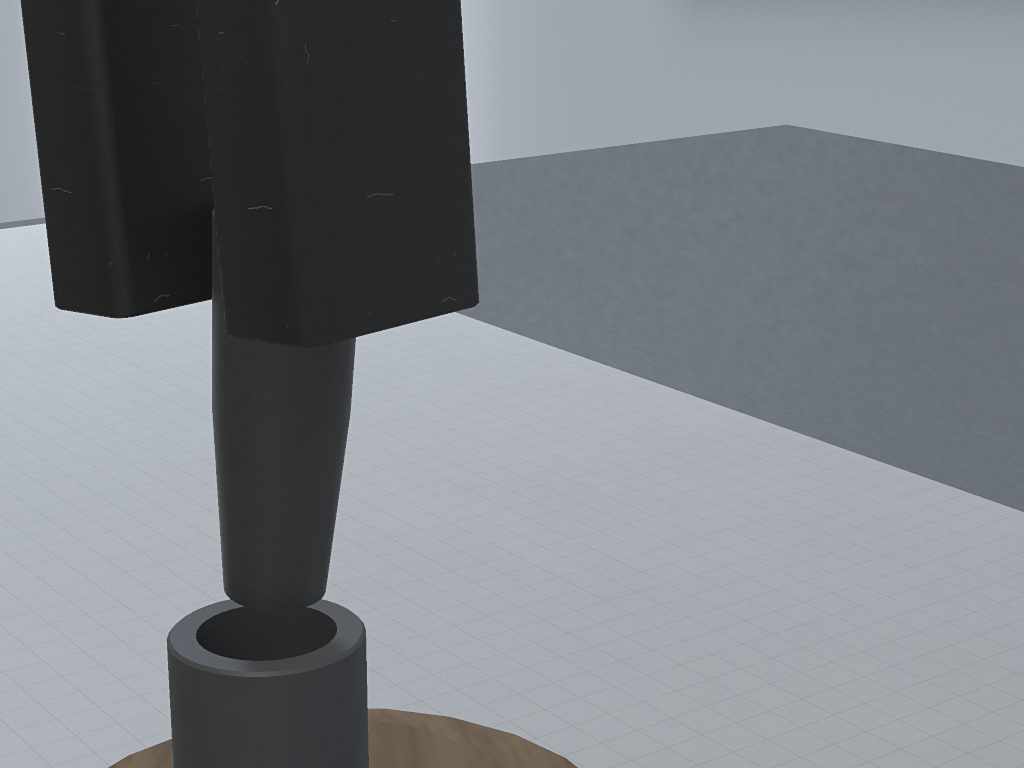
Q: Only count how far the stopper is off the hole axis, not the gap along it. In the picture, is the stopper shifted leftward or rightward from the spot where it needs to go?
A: It's shifted rightward.
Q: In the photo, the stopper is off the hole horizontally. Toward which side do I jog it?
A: The left side
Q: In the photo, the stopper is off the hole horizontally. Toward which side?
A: The right side
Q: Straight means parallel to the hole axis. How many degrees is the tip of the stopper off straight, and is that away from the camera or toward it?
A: 4°, away from the camera
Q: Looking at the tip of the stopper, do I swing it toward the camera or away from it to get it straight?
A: Toward
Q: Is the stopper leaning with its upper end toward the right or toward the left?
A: Its upper end is leaning toward the right.
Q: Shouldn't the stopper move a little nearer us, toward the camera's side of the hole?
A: Yes
